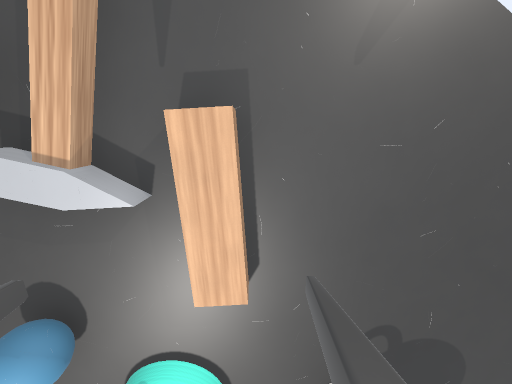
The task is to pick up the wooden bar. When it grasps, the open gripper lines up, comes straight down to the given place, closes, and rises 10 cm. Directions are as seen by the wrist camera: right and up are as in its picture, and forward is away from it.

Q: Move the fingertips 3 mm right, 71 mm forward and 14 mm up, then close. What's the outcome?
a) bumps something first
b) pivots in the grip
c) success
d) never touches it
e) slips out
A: d

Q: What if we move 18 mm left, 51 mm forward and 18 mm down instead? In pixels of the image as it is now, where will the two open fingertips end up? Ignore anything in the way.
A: (81, 281) and (257, 278)

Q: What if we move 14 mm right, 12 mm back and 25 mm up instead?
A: (29, 227) and (353, 223)
